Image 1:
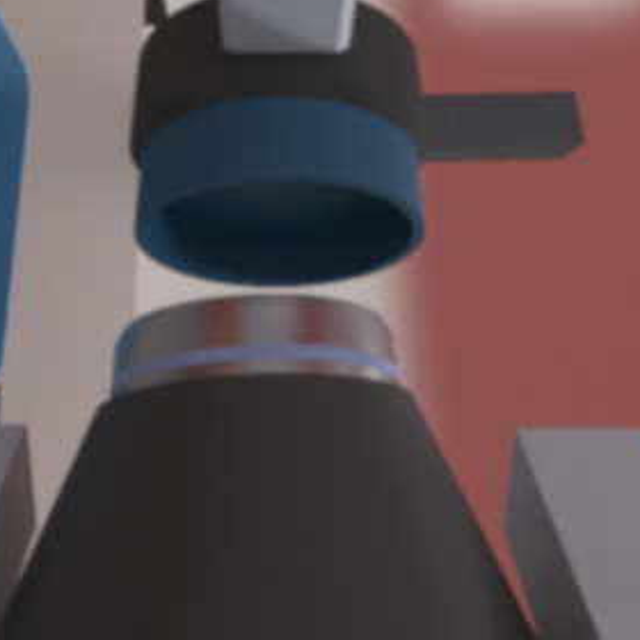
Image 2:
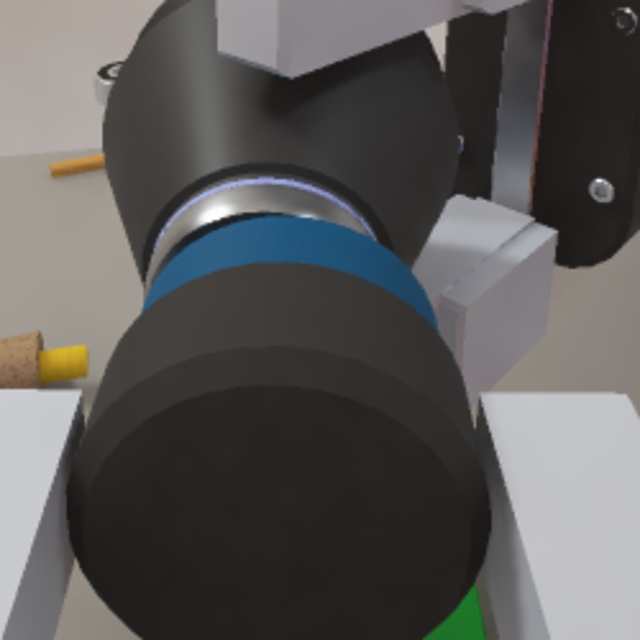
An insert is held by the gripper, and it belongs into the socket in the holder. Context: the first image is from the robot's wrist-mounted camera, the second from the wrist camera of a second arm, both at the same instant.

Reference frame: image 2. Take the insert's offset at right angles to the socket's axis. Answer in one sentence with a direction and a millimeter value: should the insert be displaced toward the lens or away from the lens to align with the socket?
It should be displaced 2.9 mm toward the lens.
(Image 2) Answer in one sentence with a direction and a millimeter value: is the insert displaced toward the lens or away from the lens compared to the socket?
It is displaced 2.9 mm away from the lens.
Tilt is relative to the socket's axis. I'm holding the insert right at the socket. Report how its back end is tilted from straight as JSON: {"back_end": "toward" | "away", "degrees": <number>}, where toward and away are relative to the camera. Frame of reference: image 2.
{"back_end": "toward", "degrees": 2}
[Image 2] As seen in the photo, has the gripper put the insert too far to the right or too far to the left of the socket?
It has put it too far to the left.
